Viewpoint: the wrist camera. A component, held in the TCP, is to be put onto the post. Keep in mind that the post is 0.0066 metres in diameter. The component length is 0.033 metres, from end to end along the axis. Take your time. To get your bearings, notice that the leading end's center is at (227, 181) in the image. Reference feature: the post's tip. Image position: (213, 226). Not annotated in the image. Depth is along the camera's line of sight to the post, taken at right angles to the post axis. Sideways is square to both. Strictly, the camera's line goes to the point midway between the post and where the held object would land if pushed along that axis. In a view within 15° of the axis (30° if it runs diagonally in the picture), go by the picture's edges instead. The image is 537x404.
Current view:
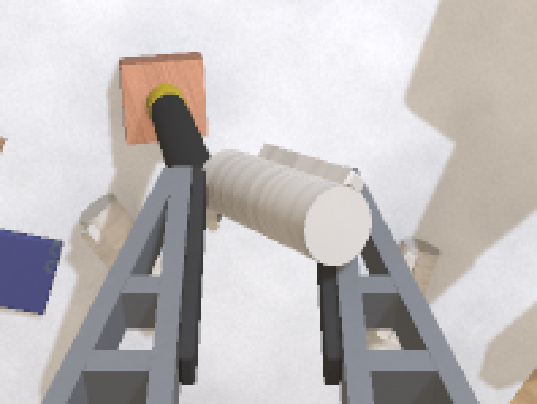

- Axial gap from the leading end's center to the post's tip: 3.3 mm
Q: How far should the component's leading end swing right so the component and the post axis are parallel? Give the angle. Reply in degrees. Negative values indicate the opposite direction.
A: 19
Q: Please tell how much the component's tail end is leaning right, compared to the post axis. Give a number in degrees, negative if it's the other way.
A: 19
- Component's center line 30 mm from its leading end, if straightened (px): (264, 257)
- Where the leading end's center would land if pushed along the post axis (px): (224, 174)
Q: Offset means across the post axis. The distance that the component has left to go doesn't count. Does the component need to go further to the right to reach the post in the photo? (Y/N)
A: N
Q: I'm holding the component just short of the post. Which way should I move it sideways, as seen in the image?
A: Left.
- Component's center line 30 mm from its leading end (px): (326, 221)
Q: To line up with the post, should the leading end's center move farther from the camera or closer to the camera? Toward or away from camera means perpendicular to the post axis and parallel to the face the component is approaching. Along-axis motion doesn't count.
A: Farther
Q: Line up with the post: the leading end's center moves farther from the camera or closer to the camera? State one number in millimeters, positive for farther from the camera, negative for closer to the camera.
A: 7.7
